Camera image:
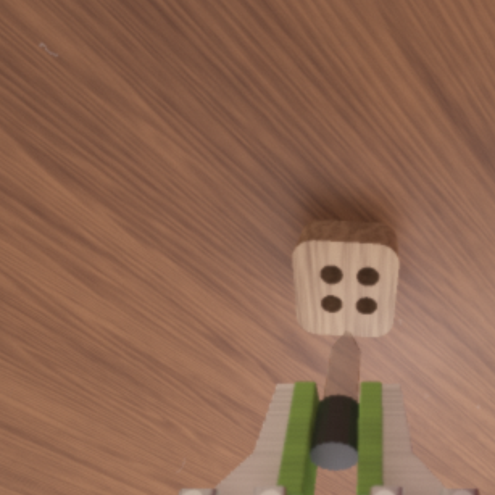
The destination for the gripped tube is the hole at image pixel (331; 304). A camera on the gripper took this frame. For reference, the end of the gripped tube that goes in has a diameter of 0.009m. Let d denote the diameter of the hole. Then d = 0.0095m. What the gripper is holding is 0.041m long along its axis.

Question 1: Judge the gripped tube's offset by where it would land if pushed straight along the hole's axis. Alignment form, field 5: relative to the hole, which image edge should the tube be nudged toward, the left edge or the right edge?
Left edge
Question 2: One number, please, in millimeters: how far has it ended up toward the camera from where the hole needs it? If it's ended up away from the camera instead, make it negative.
+19.9 mm
